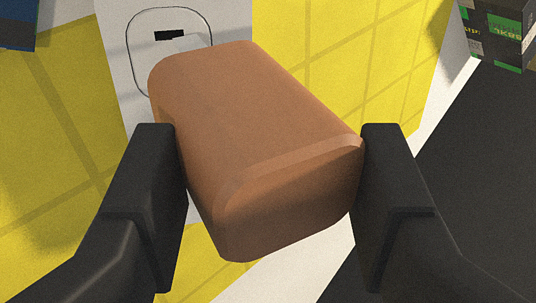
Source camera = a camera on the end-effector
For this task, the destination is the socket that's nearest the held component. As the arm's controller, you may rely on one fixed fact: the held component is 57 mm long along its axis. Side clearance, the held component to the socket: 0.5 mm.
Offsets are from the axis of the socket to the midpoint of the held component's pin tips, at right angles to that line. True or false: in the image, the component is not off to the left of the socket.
True

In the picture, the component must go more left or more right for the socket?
More left

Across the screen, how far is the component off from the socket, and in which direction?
4 mm to the right

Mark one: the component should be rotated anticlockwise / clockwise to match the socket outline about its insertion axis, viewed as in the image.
clockwise

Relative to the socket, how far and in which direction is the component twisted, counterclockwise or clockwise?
It's twisted 2° counterclockwise.

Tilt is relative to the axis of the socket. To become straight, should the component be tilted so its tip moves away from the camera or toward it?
It should be tilted so its tip moves away from the camera.

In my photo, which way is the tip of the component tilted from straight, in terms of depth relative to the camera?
Toward the camera

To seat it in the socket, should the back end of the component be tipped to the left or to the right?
left

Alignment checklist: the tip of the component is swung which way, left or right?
left

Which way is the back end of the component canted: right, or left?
It's canted right.
